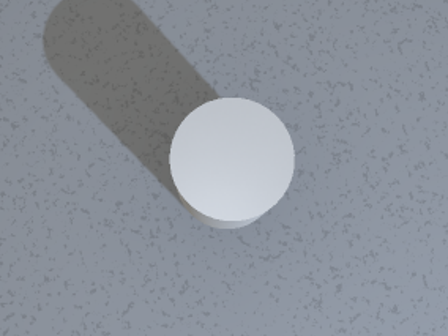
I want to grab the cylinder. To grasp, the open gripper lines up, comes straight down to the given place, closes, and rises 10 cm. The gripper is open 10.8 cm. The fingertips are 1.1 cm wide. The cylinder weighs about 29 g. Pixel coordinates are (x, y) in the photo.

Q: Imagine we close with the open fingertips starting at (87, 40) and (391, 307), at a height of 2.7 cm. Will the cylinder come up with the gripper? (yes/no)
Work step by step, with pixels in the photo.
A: Way in: clear.
The fingers overlap it by 1.6 cm from their tips.
Width at the pads: 3.0 cm
Once gripped, the pads press on it head-on.
Weight: about 29 g
Center of mass: (229, 169), 0.0 cm horizontally from the middle of where it's gripped
The pads can hold that.
Answer: yes
